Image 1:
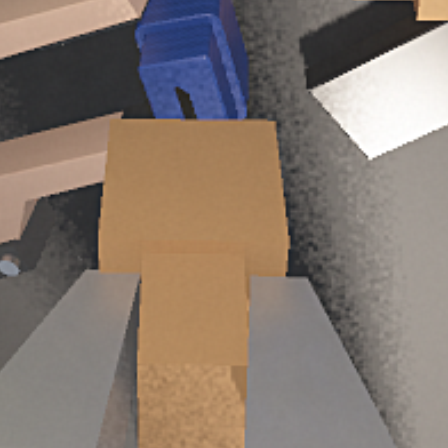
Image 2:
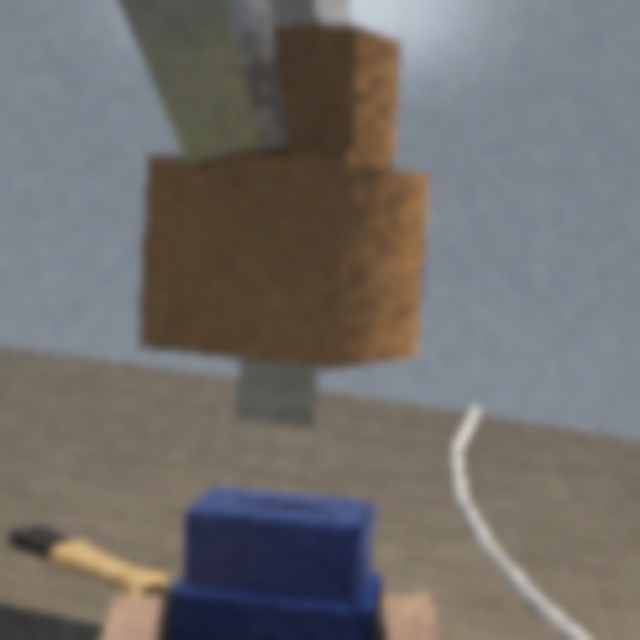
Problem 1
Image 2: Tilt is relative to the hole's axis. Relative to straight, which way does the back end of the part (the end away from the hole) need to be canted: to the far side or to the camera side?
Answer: Camera side
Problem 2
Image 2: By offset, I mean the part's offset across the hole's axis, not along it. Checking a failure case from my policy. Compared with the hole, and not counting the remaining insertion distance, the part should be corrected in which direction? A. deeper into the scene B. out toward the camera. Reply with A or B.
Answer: B
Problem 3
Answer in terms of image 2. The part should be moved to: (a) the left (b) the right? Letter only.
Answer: b
